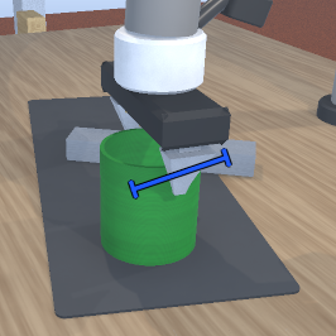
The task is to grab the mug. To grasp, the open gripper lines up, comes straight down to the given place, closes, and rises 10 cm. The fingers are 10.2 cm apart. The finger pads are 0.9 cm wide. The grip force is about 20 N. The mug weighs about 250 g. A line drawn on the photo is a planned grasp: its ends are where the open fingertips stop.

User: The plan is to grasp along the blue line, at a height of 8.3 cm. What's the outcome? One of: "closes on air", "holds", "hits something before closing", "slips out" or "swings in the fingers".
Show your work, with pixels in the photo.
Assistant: Open fingertips: (133, 189) and (226, 157)
Way in: clear.
The fingers overlap it by 1.0 cm from their tips.
They meet a corner or a slope.
That's too steep for friction to hold.
Answer: slips out
